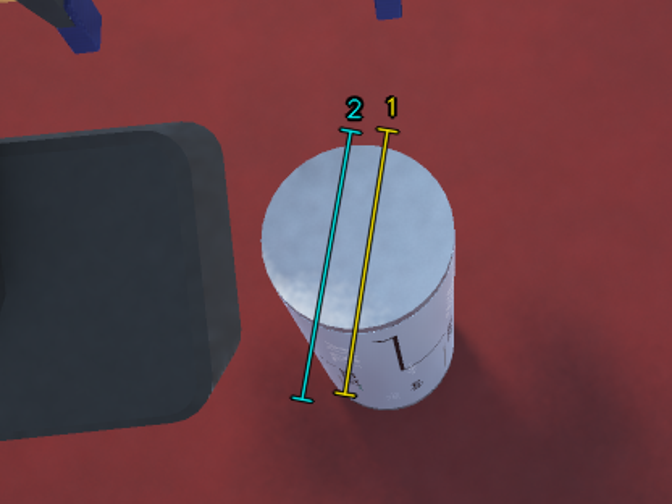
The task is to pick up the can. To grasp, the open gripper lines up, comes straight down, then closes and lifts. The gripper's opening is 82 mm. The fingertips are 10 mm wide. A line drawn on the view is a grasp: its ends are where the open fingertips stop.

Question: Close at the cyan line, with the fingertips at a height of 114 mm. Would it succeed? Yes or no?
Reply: Yes
